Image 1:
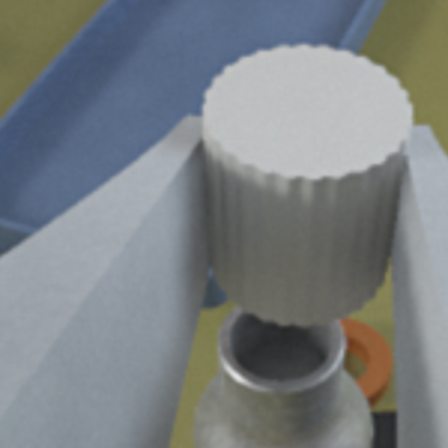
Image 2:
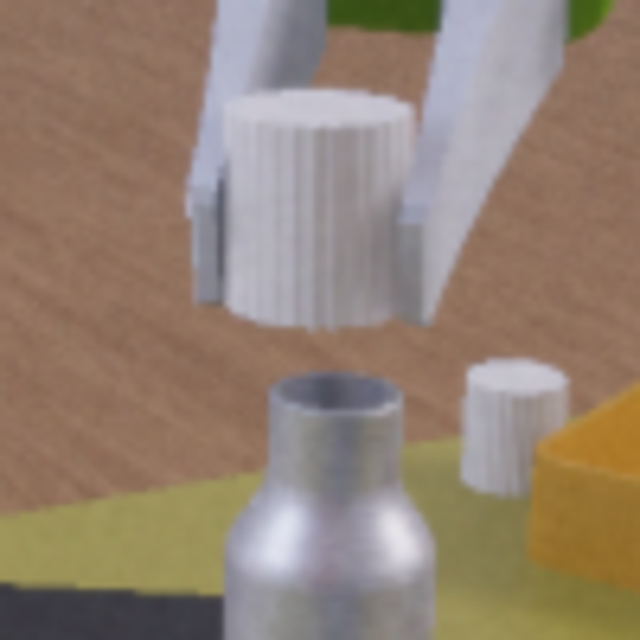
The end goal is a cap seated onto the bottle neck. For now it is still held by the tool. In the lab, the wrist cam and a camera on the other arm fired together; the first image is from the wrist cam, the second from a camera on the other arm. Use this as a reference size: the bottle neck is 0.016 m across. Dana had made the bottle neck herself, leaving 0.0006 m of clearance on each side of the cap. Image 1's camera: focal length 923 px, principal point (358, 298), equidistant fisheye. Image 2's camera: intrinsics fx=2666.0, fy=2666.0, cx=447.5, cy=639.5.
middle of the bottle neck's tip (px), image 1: (281, 338)
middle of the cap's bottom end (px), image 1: (299, 255)
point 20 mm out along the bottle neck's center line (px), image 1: (279, 226)
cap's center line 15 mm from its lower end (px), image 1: (304, 162)
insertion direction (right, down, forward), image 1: [-0.05, 0.64, 0.76]
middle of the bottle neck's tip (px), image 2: (336, 391)
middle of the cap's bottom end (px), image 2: (318, 303)
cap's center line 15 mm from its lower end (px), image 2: (318, 175)
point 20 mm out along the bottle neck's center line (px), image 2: (342, 227)
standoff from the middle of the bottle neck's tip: 11.6 mm
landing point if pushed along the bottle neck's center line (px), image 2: (314, 399)
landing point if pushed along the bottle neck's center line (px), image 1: (299, 317)
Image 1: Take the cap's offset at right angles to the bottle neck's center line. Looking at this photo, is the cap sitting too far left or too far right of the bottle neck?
It's sitting too far right.
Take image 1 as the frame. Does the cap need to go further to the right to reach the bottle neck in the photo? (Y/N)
N
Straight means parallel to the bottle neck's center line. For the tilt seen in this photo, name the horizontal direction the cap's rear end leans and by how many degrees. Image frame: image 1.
Right, 1.6°
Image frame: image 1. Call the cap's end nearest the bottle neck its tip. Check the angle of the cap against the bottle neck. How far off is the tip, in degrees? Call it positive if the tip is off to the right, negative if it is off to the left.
-1.6°
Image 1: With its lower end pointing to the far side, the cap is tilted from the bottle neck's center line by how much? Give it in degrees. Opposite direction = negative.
+1.5
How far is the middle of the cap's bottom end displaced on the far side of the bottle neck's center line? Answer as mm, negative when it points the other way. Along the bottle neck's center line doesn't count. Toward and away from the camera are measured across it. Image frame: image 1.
+3.4
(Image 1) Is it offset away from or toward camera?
Away
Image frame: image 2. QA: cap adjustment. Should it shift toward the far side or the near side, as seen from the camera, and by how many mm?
Far side, 3.2 mm
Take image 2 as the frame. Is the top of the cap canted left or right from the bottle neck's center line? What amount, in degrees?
left, 1.5°
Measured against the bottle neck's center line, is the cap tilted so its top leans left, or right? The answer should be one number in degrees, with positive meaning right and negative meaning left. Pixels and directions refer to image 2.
-1.5
